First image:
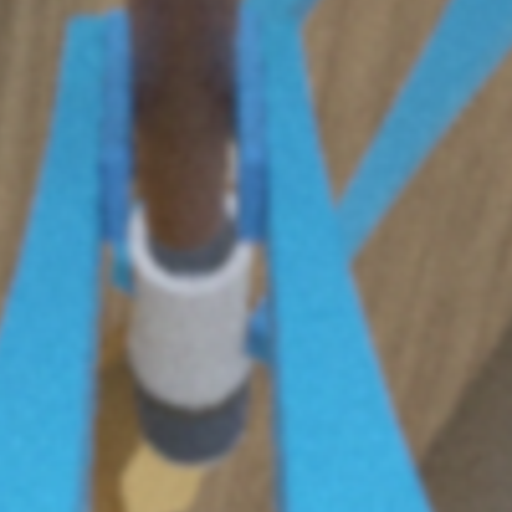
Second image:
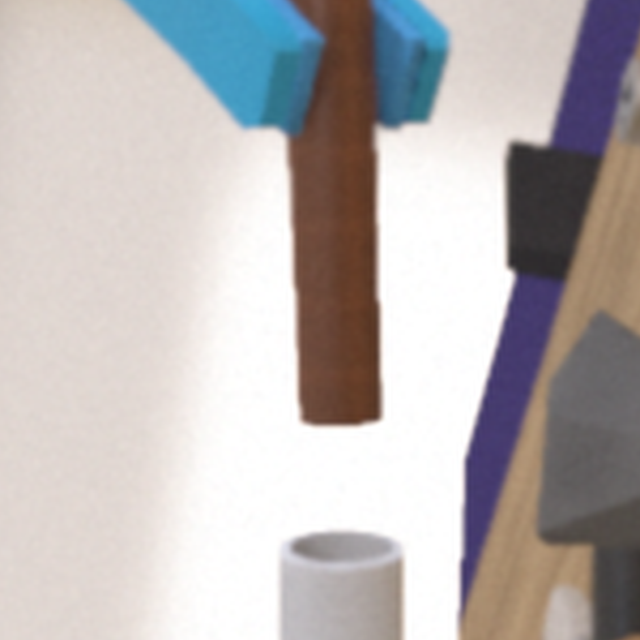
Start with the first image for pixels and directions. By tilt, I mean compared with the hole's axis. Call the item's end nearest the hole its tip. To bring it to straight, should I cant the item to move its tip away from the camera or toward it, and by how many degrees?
Tip toward the camera, 3°
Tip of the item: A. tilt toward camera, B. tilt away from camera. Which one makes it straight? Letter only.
A
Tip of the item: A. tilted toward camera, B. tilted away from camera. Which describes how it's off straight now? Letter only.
B
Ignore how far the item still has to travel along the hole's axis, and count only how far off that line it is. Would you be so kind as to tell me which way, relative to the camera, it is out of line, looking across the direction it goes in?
Toward the camera
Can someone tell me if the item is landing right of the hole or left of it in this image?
It's landing left of it.
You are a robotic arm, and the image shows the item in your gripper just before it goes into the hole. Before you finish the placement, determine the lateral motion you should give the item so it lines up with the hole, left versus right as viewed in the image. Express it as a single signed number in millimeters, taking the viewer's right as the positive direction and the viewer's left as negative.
+0.8 mm
